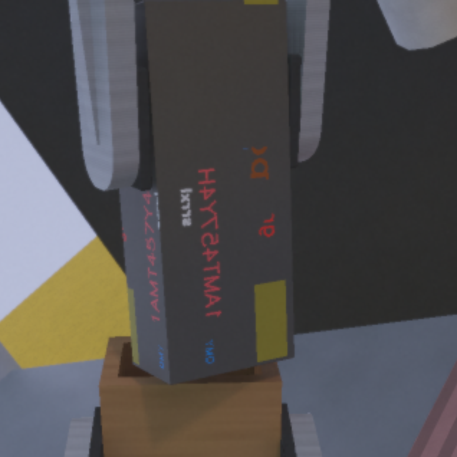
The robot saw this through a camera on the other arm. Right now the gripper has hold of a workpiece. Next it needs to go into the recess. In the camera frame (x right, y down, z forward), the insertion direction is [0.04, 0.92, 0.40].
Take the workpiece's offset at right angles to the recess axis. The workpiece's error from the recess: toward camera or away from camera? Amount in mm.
Toward camera, 11.9 mm.
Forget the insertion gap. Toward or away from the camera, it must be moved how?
Away from the camera
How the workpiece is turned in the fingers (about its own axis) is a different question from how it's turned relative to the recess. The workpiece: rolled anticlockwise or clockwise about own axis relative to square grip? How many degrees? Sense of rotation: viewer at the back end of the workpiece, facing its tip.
0°
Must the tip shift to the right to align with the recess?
no
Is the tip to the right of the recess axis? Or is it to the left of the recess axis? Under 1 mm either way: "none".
right
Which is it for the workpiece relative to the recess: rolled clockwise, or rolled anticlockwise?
anticlockwise
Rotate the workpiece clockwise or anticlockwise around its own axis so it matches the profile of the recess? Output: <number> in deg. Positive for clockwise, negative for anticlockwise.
28
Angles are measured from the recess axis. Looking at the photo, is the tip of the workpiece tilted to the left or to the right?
To the right.
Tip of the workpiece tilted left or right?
Right
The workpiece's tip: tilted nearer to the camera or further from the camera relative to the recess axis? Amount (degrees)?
8° nearer
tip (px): [213, 361]
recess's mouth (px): [189, 357]
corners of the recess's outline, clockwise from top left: [123, 342], [254, 339], [262, 374], [117, 377]
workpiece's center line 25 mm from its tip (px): [206, 239]
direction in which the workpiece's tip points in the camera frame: [0.07, 0.96, 0.26]
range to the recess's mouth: 17.4 cm
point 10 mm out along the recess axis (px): [188, 315]
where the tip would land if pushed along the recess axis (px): [213, 381]
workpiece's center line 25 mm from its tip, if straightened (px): [211, 243]
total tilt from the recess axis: 8°
